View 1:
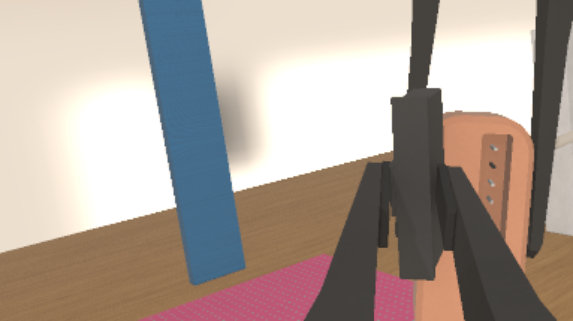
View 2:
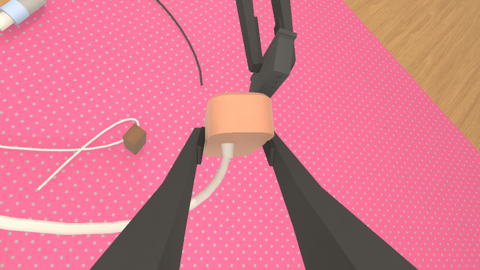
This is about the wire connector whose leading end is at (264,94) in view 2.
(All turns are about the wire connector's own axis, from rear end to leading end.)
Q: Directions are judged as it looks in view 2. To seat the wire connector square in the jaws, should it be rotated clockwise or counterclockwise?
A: counterclockwise
